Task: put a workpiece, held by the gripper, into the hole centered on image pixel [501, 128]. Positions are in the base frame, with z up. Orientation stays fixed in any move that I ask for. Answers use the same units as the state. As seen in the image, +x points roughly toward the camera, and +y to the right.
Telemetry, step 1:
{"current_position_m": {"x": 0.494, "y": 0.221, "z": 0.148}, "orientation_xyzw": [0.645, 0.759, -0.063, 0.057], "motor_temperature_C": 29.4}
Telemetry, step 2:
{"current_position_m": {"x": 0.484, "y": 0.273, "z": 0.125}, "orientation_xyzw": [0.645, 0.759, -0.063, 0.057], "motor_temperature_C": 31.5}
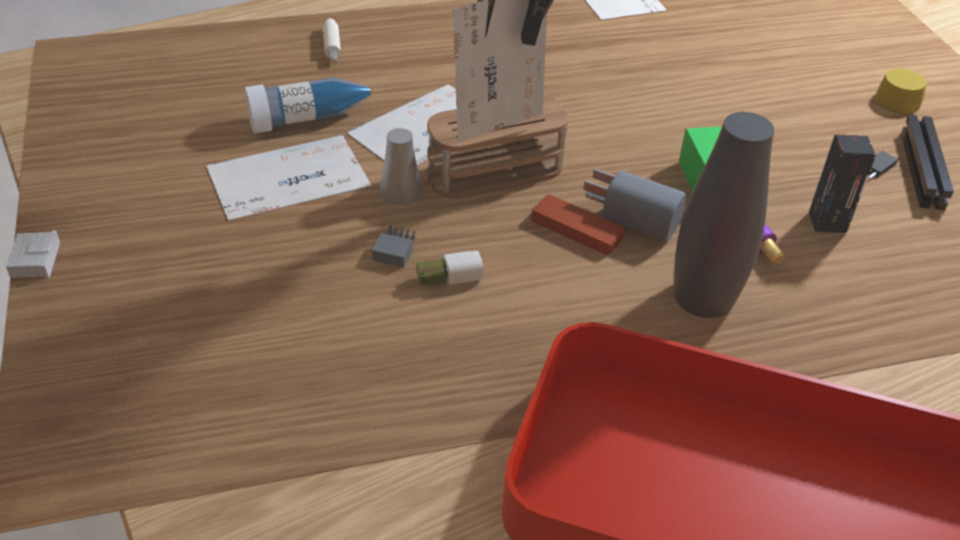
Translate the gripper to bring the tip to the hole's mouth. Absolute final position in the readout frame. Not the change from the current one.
{"x": 0.476, "y": 0.273, "z": 0.119}
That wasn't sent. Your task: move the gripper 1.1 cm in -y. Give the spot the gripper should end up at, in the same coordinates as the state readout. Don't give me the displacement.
{"x": 0.484, "y": 0.262, "z": 0.125}
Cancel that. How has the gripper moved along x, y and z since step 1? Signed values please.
{"x": -0.010, "y": 0.052, "z": -0.023}
